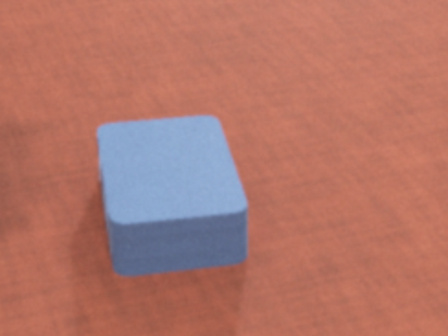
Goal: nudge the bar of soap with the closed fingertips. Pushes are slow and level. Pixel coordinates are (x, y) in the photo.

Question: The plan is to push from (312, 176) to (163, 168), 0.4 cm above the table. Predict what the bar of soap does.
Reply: It slides, and turns counterclockwise by about 40° (seen from above).
